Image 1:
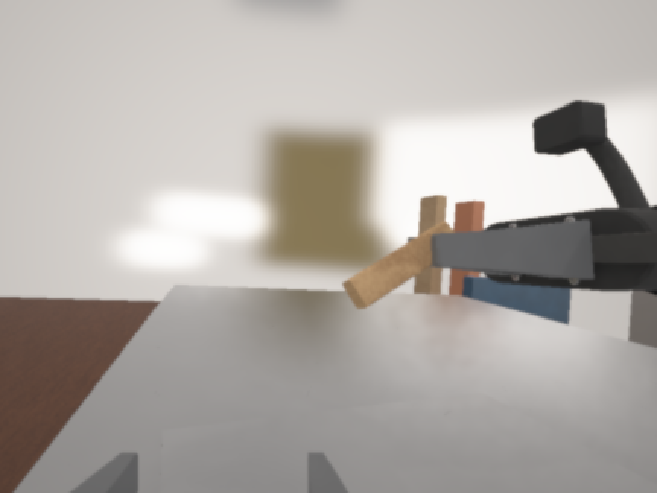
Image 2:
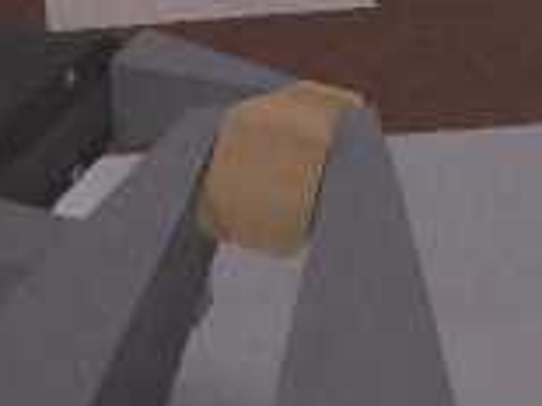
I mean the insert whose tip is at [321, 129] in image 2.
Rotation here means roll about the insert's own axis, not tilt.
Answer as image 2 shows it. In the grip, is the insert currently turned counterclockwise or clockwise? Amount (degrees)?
Clockwise, 12.3°
